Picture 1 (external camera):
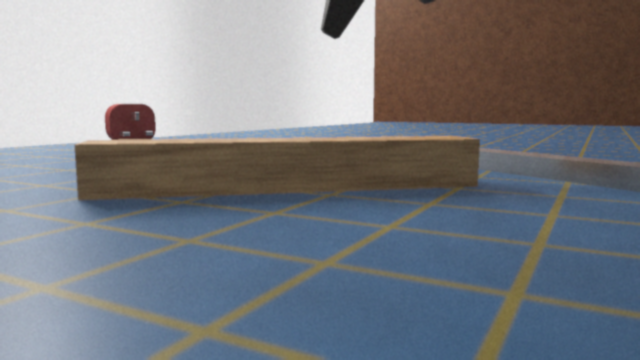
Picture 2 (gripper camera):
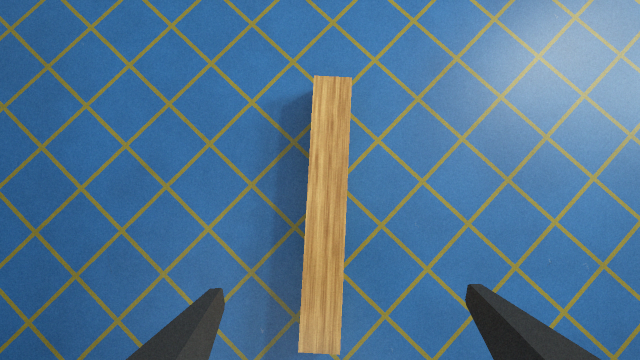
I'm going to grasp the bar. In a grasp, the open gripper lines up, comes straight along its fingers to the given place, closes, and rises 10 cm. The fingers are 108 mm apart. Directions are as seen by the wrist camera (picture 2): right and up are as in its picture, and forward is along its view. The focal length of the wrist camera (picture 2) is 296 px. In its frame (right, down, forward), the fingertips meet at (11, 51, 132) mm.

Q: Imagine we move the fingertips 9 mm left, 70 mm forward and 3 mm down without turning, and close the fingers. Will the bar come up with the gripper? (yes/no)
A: yes
